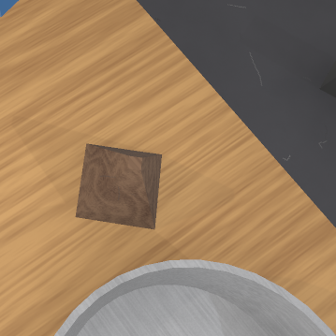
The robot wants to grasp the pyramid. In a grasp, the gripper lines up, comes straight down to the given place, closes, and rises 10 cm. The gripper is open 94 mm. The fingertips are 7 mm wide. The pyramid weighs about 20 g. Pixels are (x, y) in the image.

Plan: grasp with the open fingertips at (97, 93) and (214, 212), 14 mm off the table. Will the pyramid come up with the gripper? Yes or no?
No
